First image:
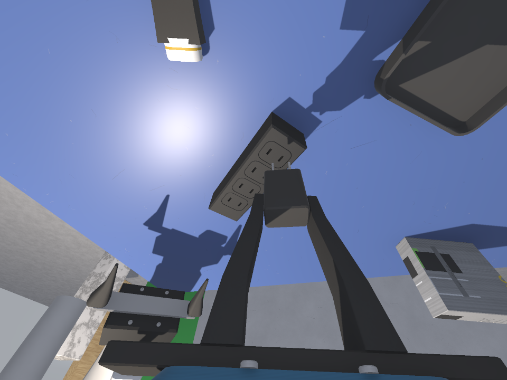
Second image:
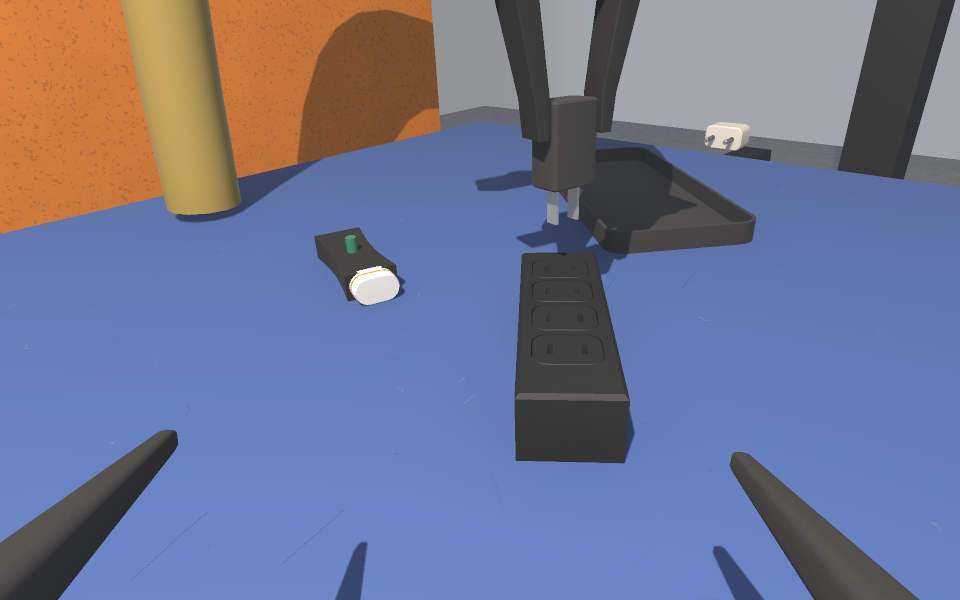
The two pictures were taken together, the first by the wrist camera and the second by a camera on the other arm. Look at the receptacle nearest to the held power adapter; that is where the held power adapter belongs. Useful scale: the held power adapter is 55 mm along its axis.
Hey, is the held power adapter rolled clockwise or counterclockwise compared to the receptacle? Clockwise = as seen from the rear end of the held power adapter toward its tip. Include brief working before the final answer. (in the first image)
Across its tip, its midline runs from (271, 166) to (289, 165)
Matched to the receptacle, that would run from (273, 161) to (287, 169)
So it's rolled about 39° counterclockwise
=> counterclockwise
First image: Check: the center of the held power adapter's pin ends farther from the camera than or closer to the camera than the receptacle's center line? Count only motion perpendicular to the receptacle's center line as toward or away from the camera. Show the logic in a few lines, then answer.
The first image: tip at (280, 165), receptacle at (274, 155)
The second image: tip at (562, 221), receptacle at (559, 268)
Let g be the gap along the axis, d the offset away from the first image's camera, and s the offset to the right in the first image
s ≈ 4.6 mm
In the first image it looks 8.3 mm out along the axis: 0.53 g + 0.85 d - 0.02 s = 8.3
In the second image it looks 22.3 mm out along the axis: 0.91 g - 0.31 d + 0.27 s = 22.3
Solving: g = 21.9 mm, d = -3.8 mm
=> closer
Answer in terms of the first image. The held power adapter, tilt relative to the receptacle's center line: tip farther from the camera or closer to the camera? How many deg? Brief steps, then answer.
If it were straight, the held power adapter would be seen about 35° from end-on
It's seen about 33° from end-on
Its rear end leans 35 - 33 = 2° closer to the camera, so its tip points farther from the camera
=> farther, 2 degrees
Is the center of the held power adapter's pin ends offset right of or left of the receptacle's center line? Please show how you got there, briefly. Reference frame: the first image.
Tip at (280, 165), receptacle at (274, 155)
Gap along the axis ≈ 21.8 mm
Pushed straight in, it lands at (280, 151)
Its miss has a component of 5.3 px right
Scale that way ≈ 1.14 px/mm
Offset = 5.3 / 1.14 = 4.6 mm
=> right
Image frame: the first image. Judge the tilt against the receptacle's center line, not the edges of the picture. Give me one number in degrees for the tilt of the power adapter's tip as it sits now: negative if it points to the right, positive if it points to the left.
+2°
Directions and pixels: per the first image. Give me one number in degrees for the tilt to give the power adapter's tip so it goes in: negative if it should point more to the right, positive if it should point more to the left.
-2°
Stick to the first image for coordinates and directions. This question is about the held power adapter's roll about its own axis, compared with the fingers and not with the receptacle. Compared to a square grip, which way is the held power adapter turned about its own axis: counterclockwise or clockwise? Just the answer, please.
counterclockwise
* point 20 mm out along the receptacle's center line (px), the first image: (275, 168)
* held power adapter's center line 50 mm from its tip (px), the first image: (286, 211)
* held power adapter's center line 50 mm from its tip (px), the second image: (564, 111)
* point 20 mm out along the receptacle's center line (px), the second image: (560, 229)
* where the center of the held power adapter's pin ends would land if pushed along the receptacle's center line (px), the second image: (562, 263)
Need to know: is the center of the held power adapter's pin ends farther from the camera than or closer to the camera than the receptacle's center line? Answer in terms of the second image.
farther
